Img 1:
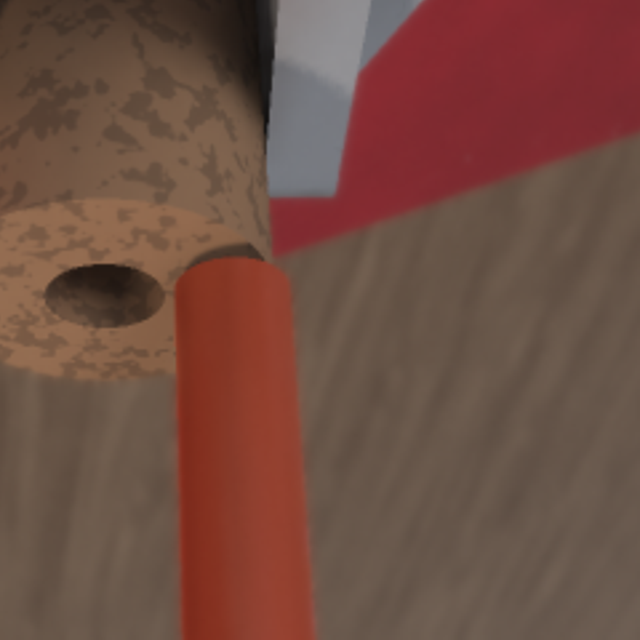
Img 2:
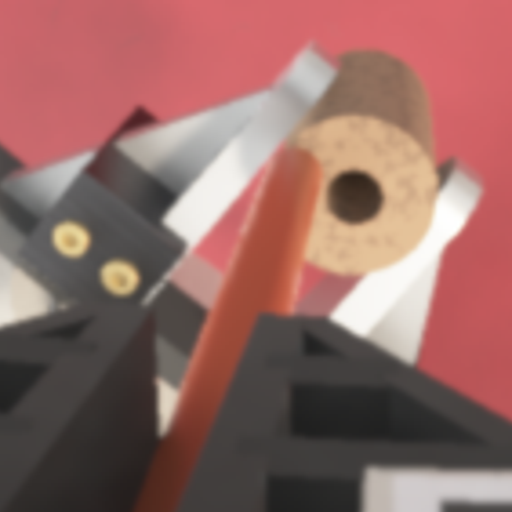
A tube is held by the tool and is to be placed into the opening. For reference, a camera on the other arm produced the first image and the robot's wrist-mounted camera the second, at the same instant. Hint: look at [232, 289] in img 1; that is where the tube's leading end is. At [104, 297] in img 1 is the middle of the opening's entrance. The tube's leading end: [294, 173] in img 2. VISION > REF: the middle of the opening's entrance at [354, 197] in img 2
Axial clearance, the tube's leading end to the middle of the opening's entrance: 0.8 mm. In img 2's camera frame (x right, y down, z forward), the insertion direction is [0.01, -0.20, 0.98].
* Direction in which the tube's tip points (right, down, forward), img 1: [-0.01, -0.75, 0.66]
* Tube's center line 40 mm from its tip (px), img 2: [250, 318]
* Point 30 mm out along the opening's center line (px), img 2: [341, 301]
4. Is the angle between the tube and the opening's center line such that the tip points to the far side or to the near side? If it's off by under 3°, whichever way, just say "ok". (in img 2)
ok
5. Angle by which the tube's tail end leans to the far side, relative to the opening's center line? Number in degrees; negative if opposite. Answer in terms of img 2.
0
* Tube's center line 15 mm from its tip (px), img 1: [244, 545]
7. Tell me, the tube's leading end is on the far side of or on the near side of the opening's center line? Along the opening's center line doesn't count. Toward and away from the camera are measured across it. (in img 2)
Near side
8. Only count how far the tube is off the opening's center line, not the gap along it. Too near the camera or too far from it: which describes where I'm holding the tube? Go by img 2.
Too near the camera.
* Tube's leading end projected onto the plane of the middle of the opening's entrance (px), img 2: [295, 171]
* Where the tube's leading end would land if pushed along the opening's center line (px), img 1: [232, 276]
